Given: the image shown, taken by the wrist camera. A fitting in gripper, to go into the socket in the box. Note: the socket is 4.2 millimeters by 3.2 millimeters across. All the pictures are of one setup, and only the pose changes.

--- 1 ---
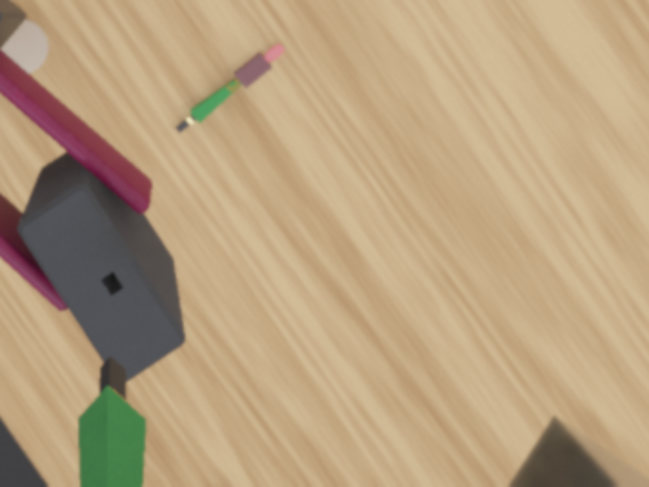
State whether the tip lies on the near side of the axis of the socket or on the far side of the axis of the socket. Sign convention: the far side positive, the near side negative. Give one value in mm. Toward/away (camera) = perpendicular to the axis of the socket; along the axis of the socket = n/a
+1.2

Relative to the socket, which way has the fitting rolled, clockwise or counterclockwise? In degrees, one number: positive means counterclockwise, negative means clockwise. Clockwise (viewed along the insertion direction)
+14
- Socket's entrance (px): (112, 283)
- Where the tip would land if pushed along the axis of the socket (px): (115, 289)

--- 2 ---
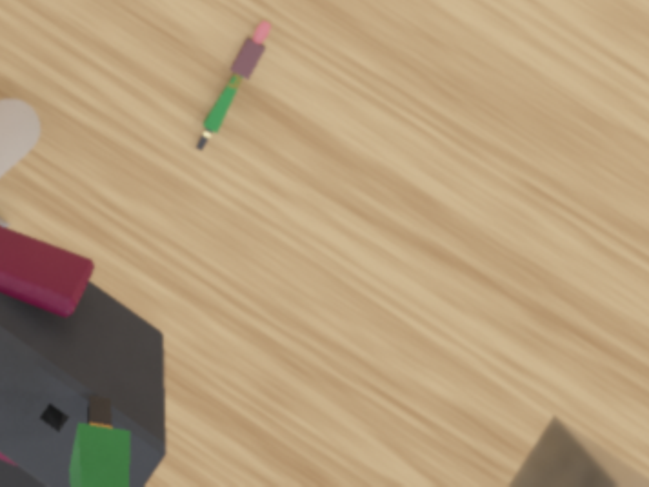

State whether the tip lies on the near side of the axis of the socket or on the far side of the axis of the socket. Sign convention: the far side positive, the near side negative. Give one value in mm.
-4.0

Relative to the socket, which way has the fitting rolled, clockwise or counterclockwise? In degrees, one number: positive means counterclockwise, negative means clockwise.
+24
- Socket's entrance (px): (54, 417)
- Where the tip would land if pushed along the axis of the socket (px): (98, 403)

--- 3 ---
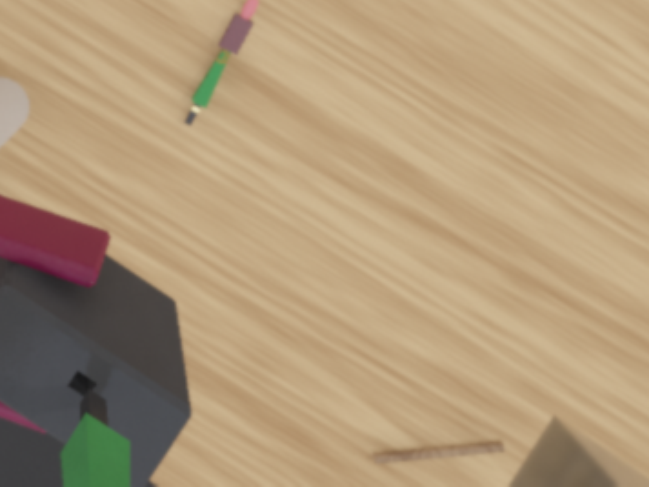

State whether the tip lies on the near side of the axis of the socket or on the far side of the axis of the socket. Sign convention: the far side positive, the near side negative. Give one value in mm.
+1.2

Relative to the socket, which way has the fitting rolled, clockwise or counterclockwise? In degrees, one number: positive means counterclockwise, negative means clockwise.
0
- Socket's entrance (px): (82, 384)
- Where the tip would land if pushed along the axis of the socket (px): (93, 392)

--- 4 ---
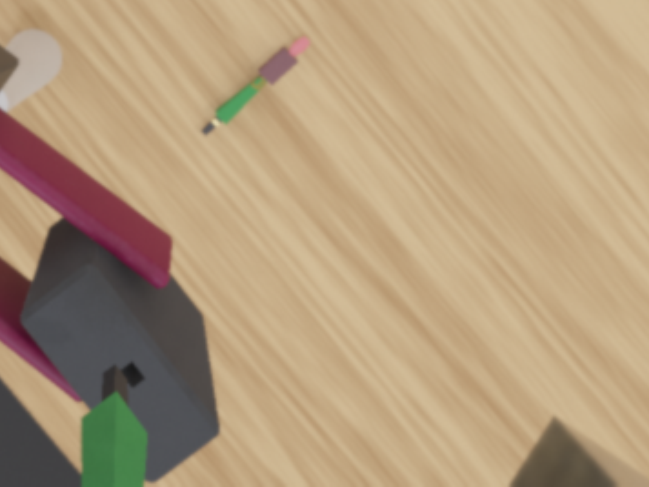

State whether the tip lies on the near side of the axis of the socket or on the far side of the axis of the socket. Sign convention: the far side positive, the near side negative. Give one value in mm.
-6.4

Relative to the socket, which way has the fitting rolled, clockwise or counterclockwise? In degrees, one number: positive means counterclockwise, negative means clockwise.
-2
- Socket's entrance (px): (132, 375)
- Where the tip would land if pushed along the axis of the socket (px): (117, 341)

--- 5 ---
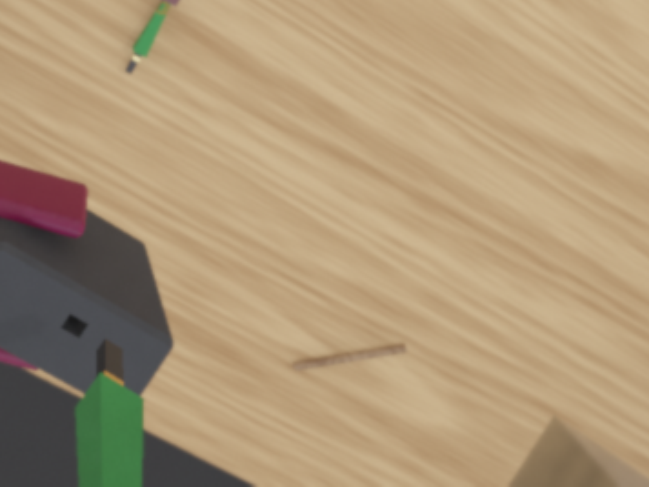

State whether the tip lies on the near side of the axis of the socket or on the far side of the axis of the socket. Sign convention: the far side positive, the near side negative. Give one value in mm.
-2.8

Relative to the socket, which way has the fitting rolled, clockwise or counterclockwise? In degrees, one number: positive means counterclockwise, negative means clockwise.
0
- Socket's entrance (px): (74, 326)
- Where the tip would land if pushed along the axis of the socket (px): (103, 306)

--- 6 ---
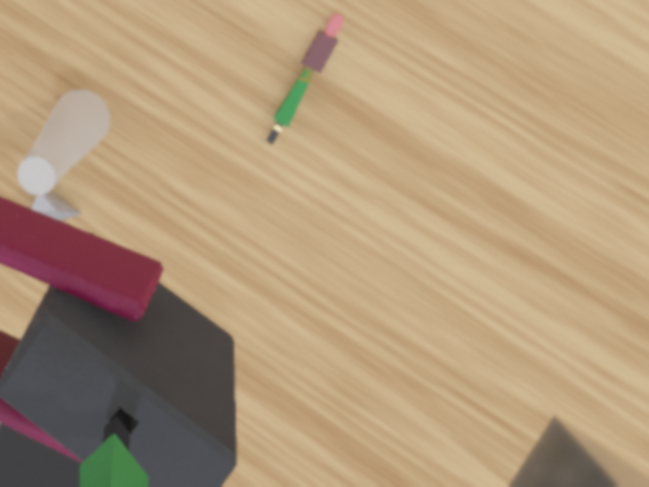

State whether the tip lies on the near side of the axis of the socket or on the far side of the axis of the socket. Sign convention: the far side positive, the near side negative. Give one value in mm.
+0.9

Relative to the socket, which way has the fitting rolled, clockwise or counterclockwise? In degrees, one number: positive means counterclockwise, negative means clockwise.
-15
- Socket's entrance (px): (124, 422)
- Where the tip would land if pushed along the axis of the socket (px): (118, 425)

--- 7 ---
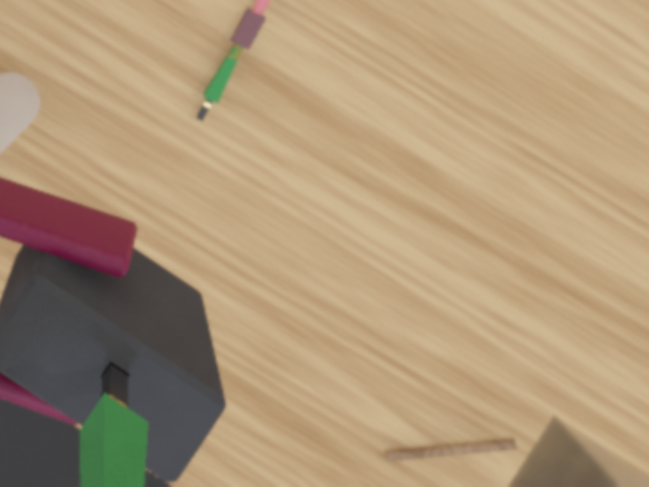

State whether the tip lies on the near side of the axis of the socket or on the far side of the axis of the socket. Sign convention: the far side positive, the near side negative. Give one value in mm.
0.0

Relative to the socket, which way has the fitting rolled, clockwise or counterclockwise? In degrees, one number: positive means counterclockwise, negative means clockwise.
0
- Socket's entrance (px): (115, 375)
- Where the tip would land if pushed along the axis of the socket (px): (115, 375)

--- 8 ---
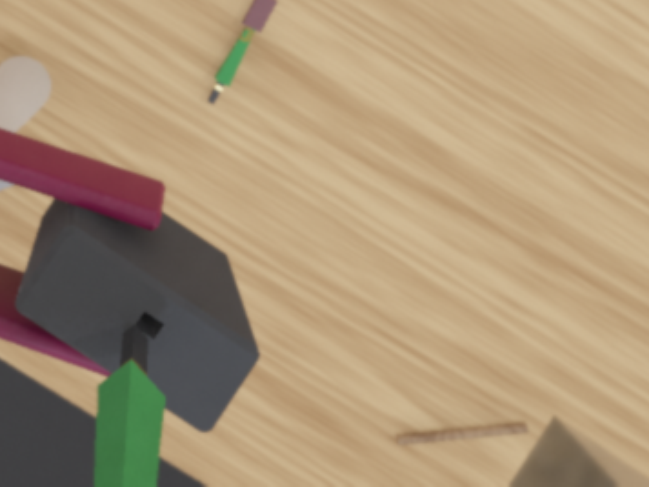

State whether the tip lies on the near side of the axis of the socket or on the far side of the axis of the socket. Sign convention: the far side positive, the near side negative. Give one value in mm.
+1.4

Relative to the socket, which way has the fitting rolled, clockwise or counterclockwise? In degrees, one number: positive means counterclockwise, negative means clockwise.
-16
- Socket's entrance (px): (149, 325)
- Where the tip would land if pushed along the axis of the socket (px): (135, 333)
